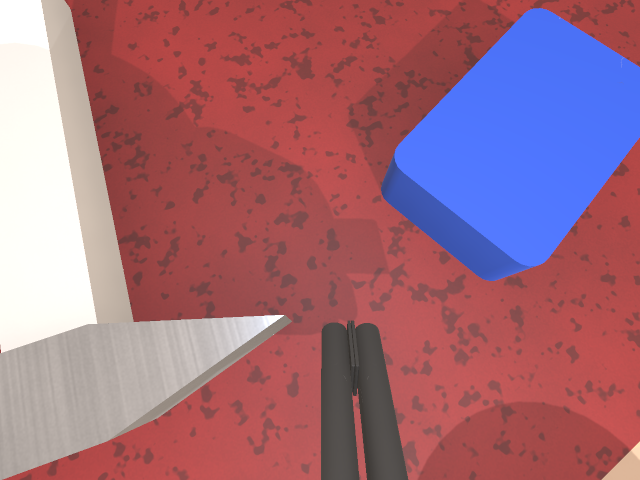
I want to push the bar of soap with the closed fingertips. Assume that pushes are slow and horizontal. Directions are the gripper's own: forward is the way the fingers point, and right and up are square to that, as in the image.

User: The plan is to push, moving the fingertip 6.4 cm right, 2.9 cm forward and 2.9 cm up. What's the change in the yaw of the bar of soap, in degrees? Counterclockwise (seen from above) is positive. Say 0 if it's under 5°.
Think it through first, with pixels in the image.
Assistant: The push goes from [349, 334] to [535, 215].
In the image, it goes mostly right.
The center of mass is at [515, 143].
The push's line passes below the center of mass.
Pushing right, below the center of mass, turns it counterclockwise.
Answer: 24

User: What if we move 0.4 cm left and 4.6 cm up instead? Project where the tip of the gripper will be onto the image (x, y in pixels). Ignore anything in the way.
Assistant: [343, 196]
